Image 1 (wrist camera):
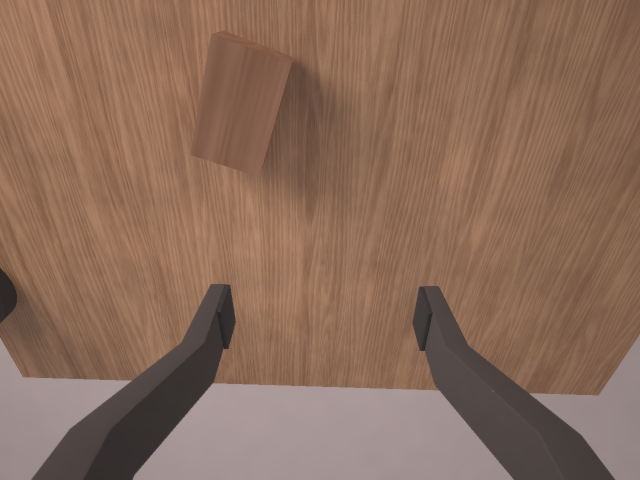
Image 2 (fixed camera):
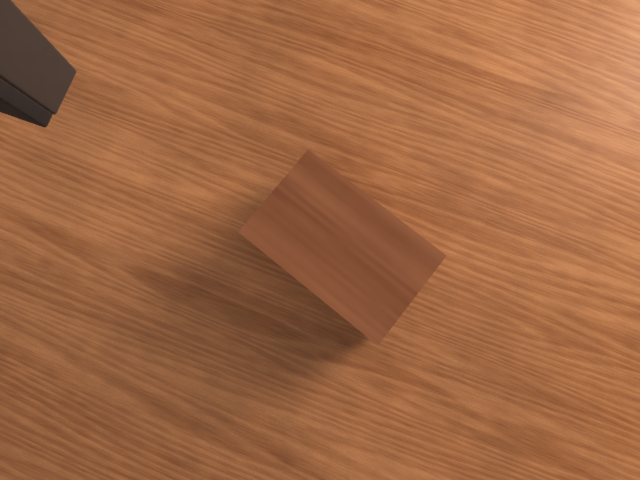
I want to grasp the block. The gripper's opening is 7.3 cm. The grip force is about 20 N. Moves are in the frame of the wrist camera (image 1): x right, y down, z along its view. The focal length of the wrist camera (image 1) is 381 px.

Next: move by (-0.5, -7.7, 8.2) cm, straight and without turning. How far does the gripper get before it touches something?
All the way
